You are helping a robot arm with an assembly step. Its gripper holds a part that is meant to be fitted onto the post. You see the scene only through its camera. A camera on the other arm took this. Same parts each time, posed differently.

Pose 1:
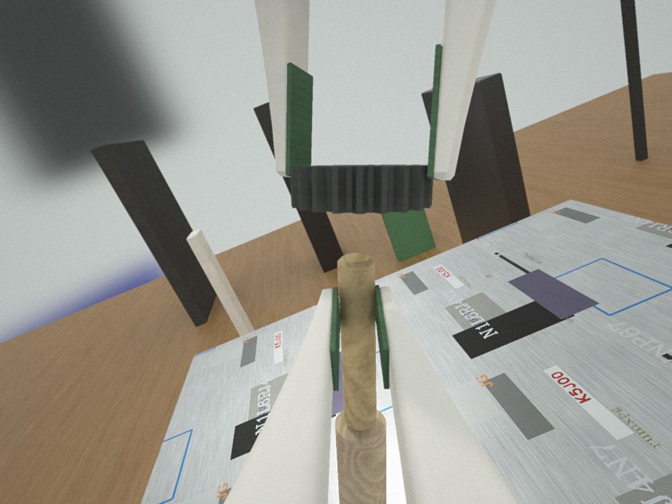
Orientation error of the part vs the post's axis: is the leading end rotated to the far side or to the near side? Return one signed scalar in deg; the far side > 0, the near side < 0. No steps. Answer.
-5
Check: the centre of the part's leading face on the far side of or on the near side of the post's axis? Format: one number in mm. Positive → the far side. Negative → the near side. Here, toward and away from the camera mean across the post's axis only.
-5.0
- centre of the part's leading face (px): [360, 204]
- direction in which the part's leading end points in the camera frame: [0.01, 0.97, 0.23]
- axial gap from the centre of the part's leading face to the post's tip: 17.8 mm

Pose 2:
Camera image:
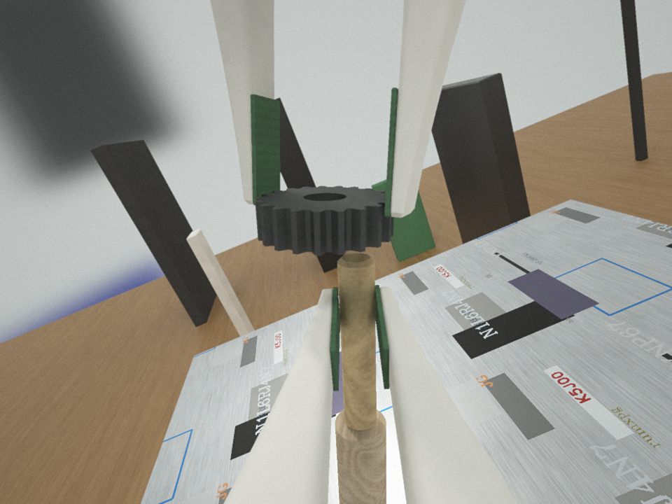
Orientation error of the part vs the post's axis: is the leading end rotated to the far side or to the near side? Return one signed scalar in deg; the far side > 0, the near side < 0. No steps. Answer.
+1
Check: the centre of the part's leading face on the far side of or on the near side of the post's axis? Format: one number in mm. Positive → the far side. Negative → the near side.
-3.8
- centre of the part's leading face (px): [325, 233]
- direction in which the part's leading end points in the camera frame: [0.01, 0.95, 0.32]
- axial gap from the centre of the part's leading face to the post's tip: 9.2 mm

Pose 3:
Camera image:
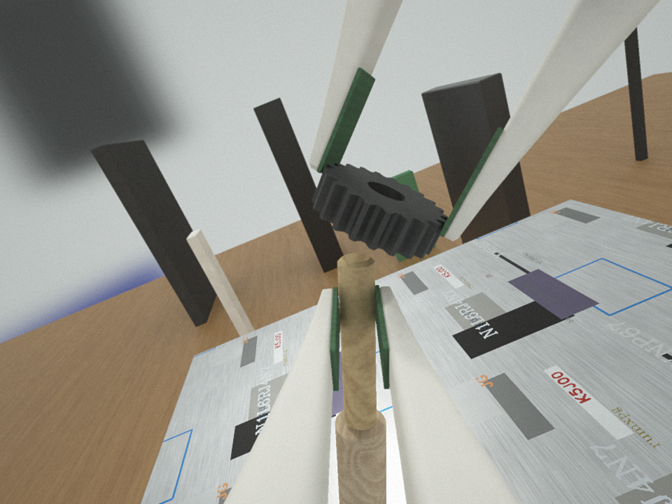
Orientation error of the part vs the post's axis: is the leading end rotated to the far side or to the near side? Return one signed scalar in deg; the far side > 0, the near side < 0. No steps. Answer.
+8
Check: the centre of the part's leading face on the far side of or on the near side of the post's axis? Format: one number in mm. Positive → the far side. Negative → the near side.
+2.8
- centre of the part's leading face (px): [372, 223]
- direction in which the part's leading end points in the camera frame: [-0.35, 0.83, 0.42]
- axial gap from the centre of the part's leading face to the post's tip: 10.4 mm

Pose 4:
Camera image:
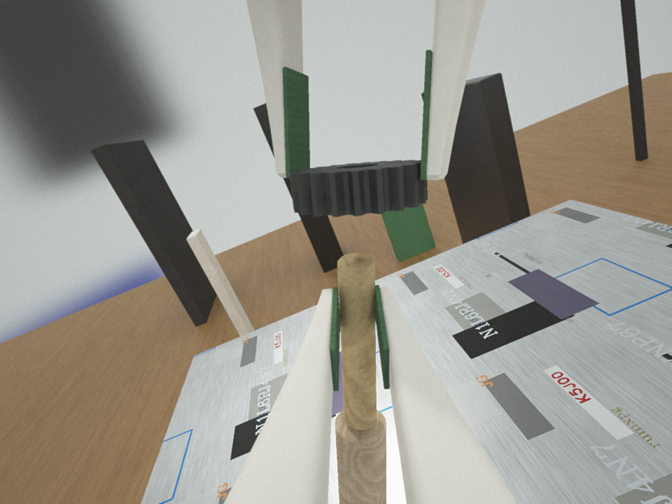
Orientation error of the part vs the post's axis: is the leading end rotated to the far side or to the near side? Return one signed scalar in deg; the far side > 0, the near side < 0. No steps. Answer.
-2
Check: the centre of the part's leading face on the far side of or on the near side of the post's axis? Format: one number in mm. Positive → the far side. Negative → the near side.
-0.1
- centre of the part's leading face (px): [359, 203]
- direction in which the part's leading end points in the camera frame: [0.08, 0.96, 0.27]
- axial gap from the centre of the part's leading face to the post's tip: 17.2 mm

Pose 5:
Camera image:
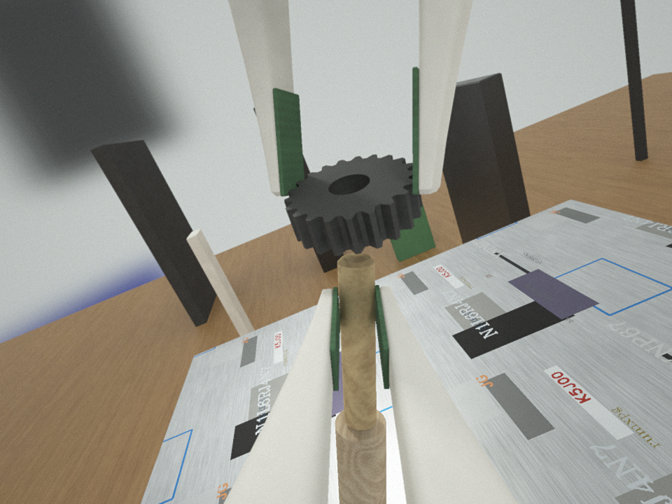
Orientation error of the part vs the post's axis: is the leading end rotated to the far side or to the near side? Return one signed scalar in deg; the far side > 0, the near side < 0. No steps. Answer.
+18
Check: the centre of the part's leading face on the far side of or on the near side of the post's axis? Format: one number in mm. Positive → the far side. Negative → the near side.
+2.1
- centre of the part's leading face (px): [357, 216]
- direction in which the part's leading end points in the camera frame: [0.25, 0.79, 0.56]
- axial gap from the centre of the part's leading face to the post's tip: 12.9 mm

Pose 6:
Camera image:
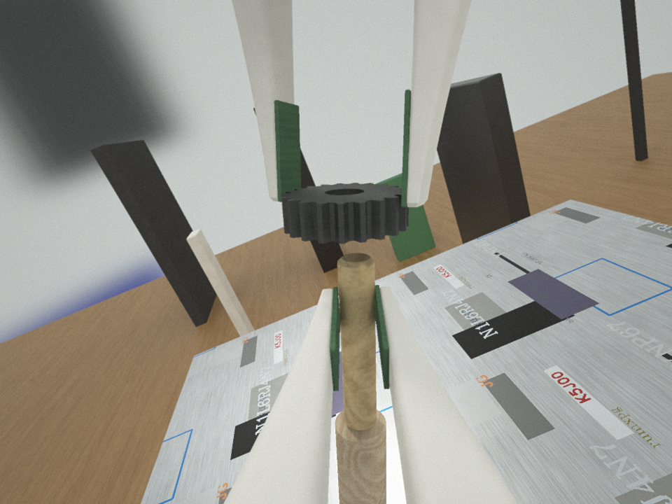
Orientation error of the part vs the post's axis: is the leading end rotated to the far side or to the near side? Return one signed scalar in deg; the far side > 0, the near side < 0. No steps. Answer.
0
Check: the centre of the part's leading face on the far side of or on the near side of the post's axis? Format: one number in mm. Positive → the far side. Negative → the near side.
+6.3
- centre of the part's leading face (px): [345, 226]
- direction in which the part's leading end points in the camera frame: [0.04, 0.95, 0.30]
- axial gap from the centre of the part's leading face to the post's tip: 8.8 mm

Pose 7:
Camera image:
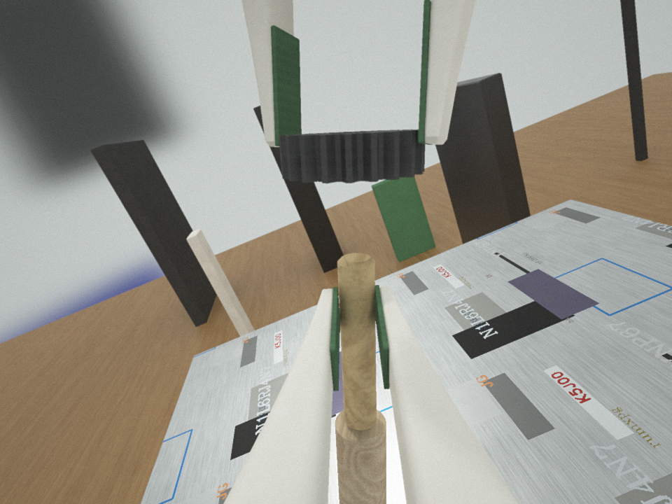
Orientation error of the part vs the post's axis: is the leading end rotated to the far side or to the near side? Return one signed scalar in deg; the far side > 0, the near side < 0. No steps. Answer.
0
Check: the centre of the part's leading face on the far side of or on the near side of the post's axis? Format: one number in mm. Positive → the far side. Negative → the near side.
-4.0
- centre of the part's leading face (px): [352, 173]
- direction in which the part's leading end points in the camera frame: [0.04, 0.95, 0.31]
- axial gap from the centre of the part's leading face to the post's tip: 26.9 mm

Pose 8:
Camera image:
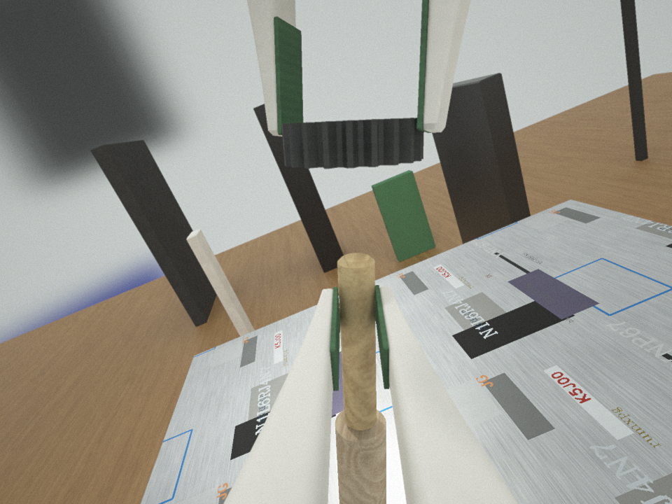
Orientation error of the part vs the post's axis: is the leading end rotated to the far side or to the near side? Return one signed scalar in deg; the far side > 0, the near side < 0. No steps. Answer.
0
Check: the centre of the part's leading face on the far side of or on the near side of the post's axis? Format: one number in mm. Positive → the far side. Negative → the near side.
0.0
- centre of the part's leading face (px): [353, 161]
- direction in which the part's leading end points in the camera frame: [0.04, 0.95, 0.31]
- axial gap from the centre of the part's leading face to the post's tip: 30.0 mm
